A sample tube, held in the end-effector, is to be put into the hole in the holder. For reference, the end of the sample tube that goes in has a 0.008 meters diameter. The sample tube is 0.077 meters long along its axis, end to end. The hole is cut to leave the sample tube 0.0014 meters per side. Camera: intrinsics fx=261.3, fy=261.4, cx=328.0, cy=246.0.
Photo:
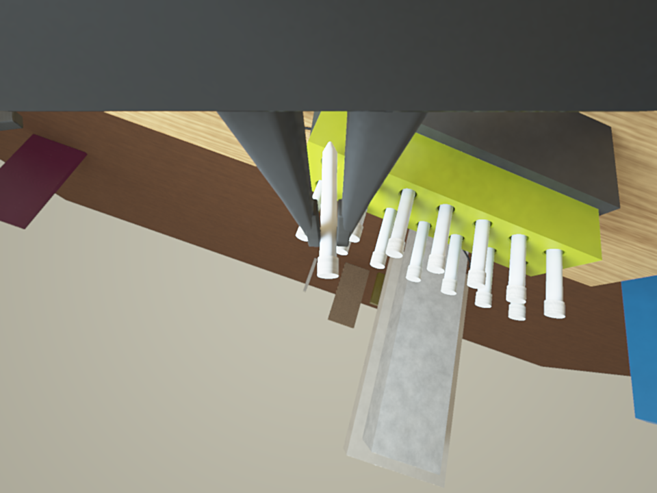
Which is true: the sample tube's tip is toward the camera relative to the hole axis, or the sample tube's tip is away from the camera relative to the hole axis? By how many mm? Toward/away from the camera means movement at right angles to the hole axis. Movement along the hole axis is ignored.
17 mm toward

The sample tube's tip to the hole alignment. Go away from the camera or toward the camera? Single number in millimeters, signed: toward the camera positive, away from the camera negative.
-17

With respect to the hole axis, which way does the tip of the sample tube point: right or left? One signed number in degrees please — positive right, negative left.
-17

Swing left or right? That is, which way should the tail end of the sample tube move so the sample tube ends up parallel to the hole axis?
left

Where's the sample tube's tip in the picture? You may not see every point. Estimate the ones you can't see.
[330, 143]

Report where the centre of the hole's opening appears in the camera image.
[330, 163]

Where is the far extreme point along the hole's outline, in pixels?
[328, 168]

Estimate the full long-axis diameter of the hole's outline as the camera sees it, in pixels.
17

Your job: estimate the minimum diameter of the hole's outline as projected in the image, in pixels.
11

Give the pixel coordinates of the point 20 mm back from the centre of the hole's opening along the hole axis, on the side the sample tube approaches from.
[320, 189]

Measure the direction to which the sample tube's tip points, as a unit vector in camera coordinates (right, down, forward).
[0.02, -0.94, 0.34]

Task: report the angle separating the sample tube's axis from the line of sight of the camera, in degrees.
48

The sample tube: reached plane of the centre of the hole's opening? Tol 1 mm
yes

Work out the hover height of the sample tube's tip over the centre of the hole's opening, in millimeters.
0

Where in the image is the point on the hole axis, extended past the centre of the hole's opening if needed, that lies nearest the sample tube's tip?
[329, 164]

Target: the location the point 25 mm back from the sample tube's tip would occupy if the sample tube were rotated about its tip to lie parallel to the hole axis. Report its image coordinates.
[316, 177]

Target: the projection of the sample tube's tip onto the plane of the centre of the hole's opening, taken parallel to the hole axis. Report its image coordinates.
[330, 142]
